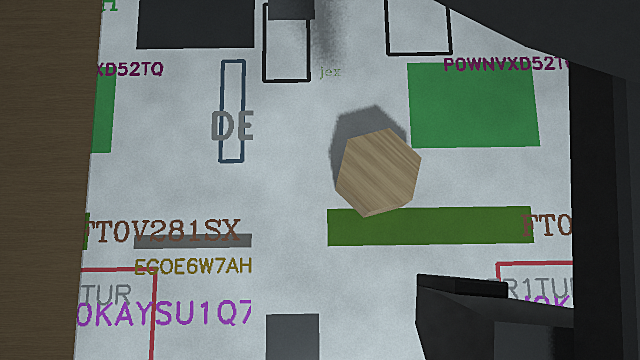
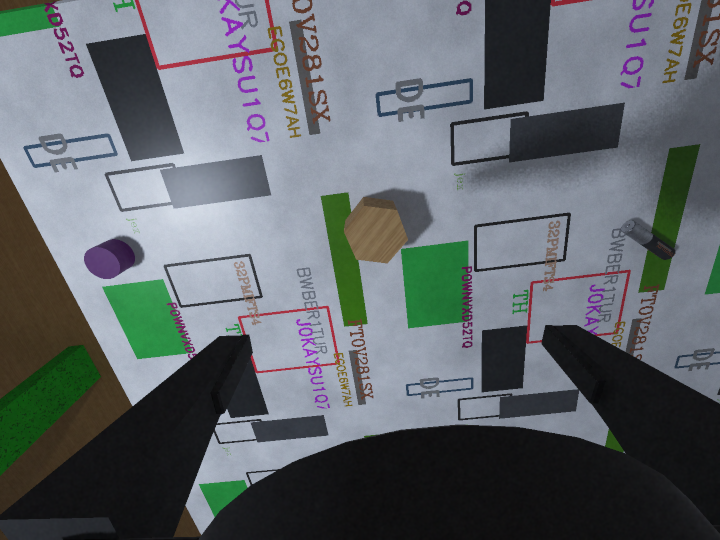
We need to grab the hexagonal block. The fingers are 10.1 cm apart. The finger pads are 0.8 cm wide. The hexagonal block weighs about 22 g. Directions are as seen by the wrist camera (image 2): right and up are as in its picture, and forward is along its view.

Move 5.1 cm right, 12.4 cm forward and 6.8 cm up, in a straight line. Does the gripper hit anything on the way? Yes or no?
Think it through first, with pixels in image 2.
Path of the gripper's tip: (396, 338) to (448, 208)
Height above the table: 15.1 cm to 1.0 cm
After 13.1 cm, a finger hits the hexagonal block at (368, 214).
Answer: Yes

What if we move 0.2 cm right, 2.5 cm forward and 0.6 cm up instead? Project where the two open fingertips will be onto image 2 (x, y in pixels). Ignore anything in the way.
(274, 316) and (513, 308)

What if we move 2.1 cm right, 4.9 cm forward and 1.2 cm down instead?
(325, 346) and (531, 340)

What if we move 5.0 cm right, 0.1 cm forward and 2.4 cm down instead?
(394, 410) and (685, 402)

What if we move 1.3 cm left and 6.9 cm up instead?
(214, 146) and (504, 135)

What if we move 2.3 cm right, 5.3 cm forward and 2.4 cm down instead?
(331, 368) and (532, 362)

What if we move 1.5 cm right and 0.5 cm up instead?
(293, 328) and (585, 318)

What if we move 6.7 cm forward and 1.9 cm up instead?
(291, 282) and (476, 275)

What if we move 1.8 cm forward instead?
(266, 333) and (517, 325)
